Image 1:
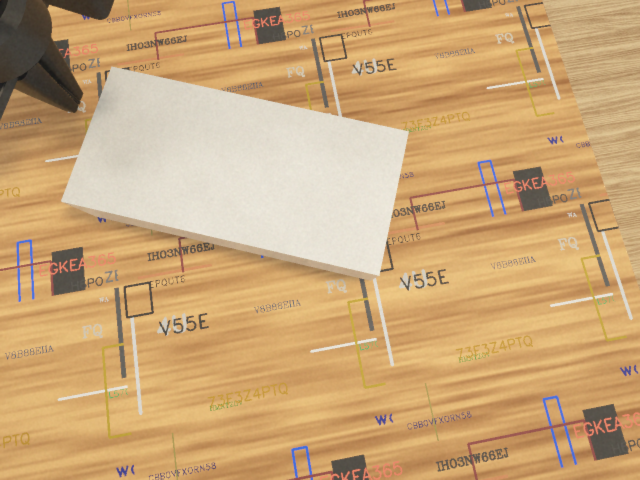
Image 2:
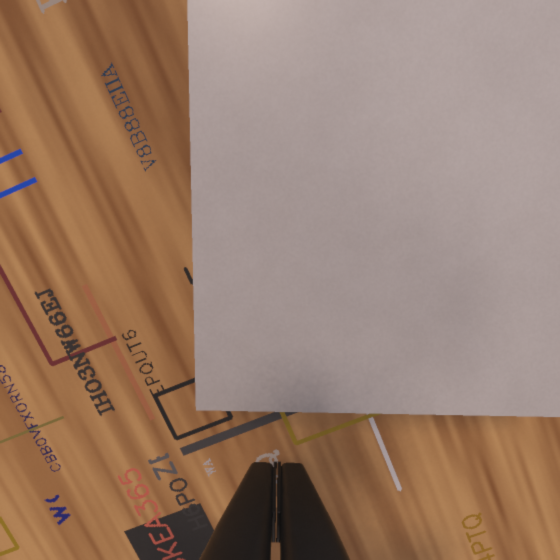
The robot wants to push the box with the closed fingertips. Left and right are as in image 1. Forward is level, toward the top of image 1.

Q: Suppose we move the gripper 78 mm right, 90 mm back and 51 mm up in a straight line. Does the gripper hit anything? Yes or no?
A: Yes
